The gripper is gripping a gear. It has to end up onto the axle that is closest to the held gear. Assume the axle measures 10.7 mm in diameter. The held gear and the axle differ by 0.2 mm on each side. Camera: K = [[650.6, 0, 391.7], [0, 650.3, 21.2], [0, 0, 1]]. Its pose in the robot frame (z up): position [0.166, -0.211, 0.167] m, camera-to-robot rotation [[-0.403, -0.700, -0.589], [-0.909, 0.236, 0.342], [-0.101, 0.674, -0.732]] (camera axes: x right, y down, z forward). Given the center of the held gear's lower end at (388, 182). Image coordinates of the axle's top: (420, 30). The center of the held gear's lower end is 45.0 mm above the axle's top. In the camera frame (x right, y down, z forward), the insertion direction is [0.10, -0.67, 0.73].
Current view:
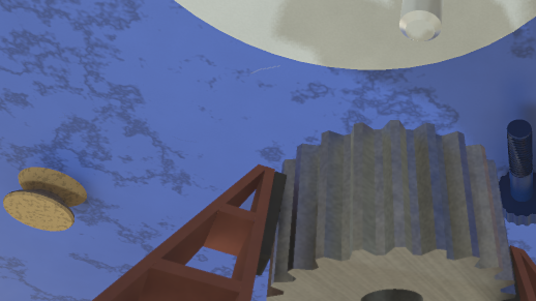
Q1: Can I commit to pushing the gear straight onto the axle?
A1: No. Swing the gear's back end 8 deg to the left and 4 deg nearer to the camera, pivoting on its leading end. Shift the gear 3.3 mm to the right. Then slide it straight on.
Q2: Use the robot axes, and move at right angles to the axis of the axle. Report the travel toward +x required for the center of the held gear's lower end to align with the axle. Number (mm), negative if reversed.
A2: -1.6
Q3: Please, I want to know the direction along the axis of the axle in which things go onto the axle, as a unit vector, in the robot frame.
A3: [0.00, 0.00, -1.00]
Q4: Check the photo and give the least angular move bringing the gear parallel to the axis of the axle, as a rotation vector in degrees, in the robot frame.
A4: [-5, 7, 0]
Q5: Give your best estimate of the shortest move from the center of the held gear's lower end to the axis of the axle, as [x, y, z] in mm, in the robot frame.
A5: [-1.6, -2.9, 0.0]
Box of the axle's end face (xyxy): [405, 19, 434, 41]
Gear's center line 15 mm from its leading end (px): (390, 255)
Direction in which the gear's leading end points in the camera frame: [-0.03, -0.73, 0.69]
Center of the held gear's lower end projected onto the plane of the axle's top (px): (407, 28)
